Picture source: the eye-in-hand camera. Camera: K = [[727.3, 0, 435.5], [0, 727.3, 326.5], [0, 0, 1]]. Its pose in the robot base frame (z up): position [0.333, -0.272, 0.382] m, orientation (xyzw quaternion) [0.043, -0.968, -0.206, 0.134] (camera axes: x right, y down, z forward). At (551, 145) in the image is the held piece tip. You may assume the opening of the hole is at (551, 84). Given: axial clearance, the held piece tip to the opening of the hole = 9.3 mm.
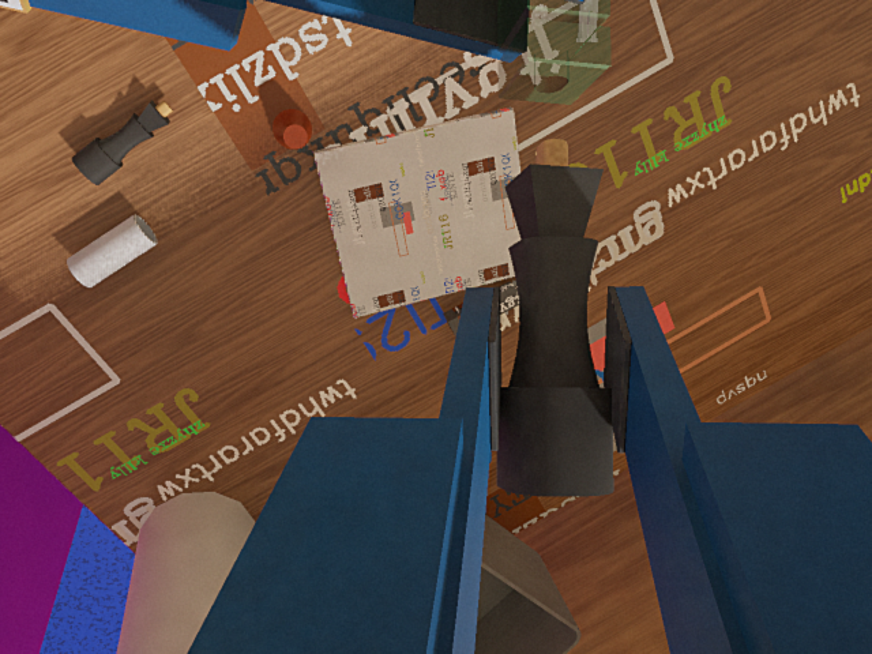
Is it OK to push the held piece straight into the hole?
Yes. It's lined up and straight, so push it straight in.
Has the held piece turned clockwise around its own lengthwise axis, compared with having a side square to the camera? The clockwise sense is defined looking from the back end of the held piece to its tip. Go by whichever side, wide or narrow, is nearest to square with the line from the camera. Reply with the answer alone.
yes
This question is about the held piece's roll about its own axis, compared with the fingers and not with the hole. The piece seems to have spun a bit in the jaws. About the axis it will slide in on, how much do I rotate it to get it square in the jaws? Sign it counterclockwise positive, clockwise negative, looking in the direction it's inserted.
18°
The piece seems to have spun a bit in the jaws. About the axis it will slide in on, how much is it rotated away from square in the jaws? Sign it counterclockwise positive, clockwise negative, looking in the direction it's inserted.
-18°
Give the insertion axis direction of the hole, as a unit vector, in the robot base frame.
[0.00, -0.88, -0.48]
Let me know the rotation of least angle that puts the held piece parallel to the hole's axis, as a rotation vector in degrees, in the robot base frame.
[0, 0, 0]
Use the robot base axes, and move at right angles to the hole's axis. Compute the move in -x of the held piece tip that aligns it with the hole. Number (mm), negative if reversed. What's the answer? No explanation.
0.0
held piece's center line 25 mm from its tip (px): (552, 312)
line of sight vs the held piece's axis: 72°
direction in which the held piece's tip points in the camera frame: [0.01, -1.00, 0.08]
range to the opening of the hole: 11.6 cm
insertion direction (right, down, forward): [0.01, -1.00, 0.08]
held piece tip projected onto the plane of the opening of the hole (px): (551, 84)
